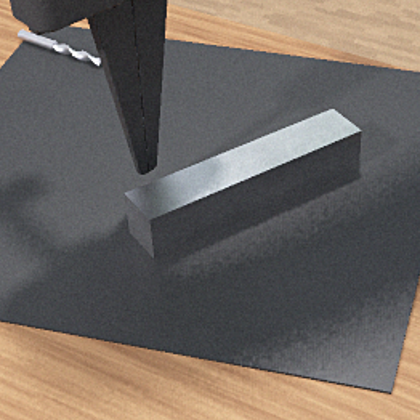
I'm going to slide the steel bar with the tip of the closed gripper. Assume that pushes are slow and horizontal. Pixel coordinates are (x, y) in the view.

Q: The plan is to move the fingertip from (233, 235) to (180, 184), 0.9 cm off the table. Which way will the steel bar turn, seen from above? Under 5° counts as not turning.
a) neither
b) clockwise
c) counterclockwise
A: b
